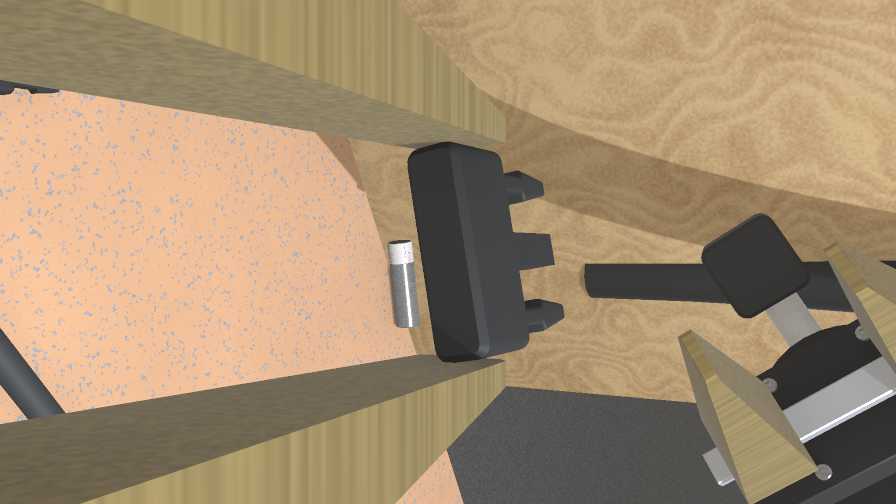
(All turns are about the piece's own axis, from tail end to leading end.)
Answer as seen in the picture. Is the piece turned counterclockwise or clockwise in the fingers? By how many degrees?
counterclockwise, 10°

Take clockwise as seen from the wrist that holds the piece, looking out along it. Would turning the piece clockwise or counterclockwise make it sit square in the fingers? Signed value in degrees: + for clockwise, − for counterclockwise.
10

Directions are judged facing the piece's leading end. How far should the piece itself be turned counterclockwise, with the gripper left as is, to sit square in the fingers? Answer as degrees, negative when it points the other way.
10

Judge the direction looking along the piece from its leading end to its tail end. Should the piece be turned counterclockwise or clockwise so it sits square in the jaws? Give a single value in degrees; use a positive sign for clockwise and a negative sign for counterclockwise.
-10
